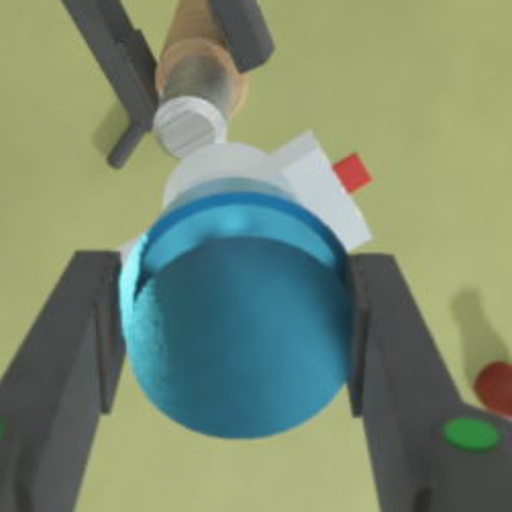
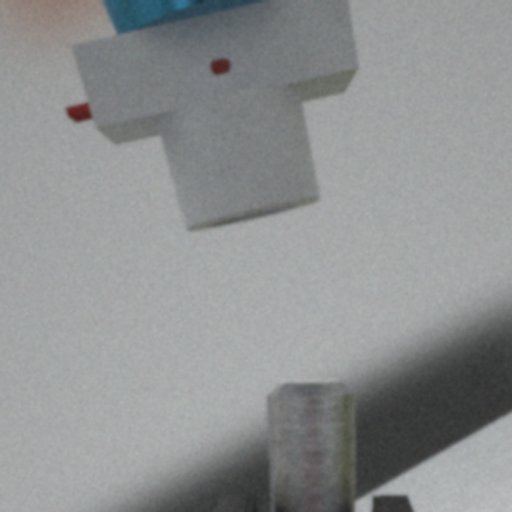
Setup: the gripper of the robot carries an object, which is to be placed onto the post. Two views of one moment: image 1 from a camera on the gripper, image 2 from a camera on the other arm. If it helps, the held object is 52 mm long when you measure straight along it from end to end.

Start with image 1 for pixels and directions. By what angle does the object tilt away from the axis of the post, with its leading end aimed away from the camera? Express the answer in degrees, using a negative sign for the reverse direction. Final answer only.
+12

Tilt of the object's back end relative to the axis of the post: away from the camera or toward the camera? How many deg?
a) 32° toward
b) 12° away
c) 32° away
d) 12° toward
d

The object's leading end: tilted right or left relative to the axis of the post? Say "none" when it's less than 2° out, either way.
Left

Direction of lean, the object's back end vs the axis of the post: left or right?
Right

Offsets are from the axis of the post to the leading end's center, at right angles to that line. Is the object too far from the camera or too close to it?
Too close to the camera, by 2 mm.

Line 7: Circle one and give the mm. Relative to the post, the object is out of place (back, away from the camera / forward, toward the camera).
Forward, toward the camera, 2 mm
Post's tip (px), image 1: (188, 135)
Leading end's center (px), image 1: (227, 204)
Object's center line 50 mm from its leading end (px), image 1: (242, 336)
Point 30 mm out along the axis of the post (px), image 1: (170, 215)
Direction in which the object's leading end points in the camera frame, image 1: [-0.06, -0.43, 0.90]
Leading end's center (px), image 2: (253, 215)
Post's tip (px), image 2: (310, 381)
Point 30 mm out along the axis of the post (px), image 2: (305, 183)
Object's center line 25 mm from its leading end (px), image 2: (212, 34)
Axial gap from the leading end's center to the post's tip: 26 mm
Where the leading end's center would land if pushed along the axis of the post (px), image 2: (260, 381)
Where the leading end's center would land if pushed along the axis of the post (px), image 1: (237, 135)
